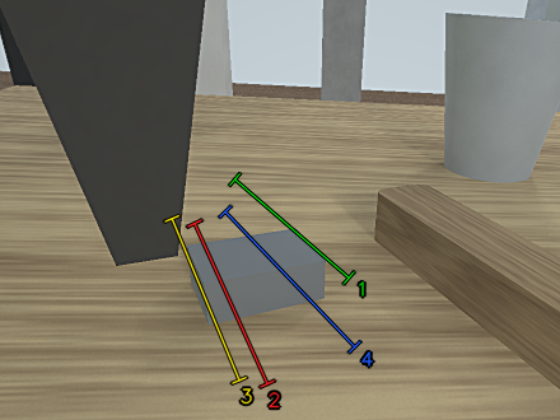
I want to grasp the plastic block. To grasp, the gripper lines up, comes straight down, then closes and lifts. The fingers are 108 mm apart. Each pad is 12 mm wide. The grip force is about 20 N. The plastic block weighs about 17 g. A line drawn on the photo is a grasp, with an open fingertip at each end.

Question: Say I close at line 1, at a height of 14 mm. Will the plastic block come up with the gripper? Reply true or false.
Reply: false
